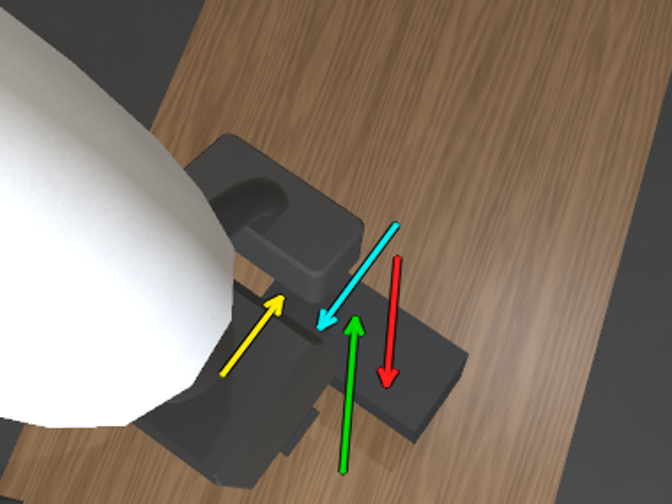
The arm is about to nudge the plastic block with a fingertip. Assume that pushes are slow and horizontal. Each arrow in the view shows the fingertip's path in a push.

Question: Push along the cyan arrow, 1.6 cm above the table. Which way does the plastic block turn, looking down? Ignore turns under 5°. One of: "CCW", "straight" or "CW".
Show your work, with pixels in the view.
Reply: The push goes from (396, 225) to (320, 326).
In the view, it goes mostly down.
The center of mass is at (362, 349). Projected to the push's height, it's at (364, 355).
The push's line passes left of the center of mass.
Pushing down, left of the center of mass, turns it counterclockwise.
Answer: CCW
